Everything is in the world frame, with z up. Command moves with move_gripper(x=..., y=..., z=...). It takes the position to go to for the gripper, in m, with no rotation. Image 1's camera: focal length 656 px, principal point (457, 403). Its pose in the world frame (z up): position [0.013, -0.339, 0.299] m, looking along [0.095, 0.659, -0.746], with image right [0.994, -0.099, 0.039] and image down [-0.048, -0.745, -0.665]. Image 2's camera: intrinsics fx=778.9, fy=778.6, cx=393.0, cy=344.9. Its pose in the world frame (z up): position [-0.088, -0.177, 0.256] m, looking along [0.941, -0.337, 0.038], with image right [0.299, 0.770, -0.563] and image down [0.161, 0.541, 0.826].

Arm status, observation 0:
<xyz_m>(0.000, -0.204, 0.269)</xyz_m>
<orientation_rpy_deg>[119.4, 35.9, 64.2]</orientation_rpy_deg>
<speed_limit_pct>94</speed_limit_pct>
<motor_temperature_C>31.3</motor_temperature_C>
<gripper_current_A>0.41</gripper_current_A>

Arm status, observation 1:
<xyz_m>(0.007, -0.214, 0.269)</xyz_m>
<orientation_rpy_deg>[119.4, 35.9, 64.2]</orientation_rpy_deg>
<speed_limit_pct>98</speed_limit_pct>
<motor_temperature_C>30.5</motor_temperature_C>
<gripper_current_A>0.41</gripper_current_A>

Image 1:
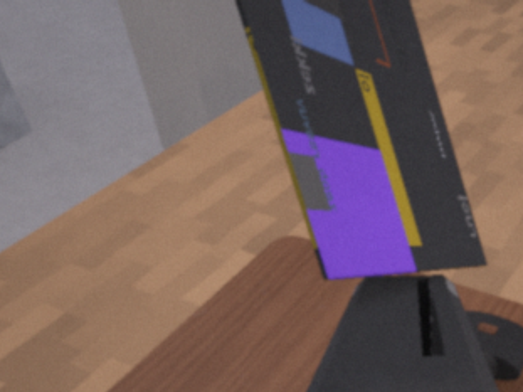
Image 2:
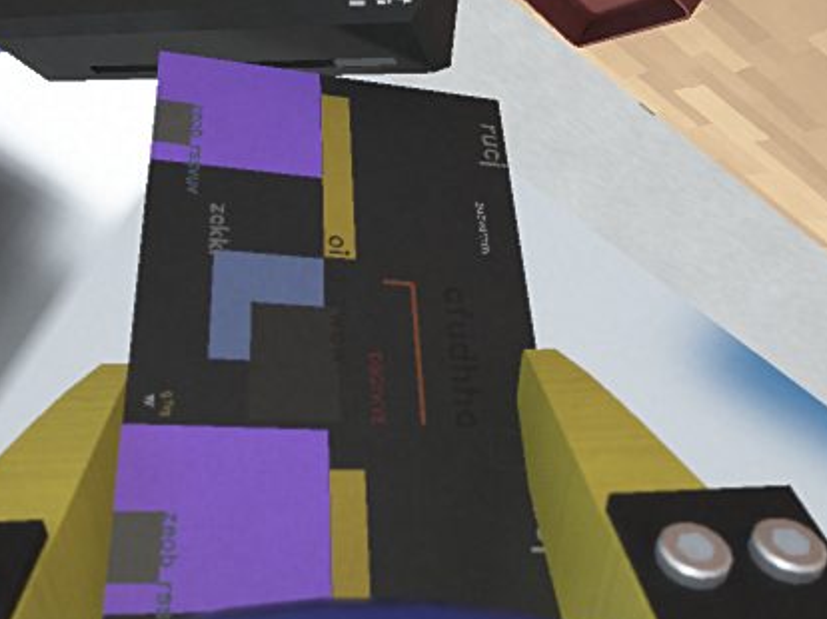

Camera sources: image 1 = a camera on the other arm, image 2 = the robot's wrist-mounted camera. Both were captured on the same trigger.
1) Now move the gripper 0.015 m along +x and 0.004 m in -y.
move_gripper(x=0.022, y=-0.218, z=0.269)
